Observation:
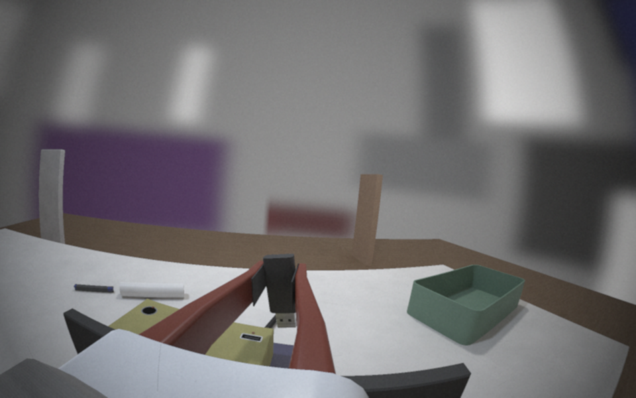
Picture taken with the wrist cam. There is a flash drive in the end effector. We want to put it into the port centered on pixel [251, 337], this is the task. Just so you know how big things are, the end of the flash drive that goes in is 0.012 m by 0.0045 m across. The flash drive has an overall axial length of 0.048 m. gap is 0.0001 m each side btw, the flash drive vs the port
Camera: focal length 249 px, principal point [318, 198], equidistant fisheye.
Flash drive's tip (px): [287, 326]
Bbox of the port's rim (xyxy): [240, 333, 261, 341]
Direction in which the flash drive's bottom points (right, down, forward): [0.08, 1.00, 0.00]
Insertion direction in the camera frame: [-0.10, 0.99, 0.06]
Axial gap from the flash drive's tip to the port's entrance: 6 mm
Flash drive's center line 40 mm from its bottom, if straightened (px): [291, 269]
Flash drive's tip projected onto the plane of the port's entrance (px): [286, 333]
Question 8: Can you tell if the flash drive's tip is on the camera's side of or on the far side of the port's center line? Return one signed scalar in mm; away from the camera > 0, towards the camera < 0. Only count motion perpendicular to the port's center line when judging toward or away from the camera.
7
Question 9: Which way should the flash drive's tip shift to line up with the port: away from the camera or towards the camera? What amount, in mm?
Towards, 7 mm
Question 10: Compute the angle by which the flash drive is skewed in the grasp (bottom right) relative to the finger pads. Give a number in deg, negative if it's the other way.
6
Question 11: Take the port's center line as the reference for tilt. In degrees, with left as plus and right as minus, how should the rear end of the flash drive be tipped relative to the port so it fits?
-9°
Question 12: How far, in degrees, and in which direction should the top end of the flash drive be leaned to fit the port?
9° to the right
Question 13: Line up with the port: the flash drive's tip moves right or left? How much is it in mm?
Left, 23 mm
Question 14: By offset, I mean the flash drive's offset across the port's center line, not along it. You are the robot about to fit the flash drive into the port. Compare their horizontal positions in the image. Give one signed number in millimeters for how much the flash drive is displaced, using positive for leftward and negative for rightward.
-23 mm
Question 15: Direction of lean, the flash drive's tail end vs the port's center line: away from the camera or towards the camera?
Away
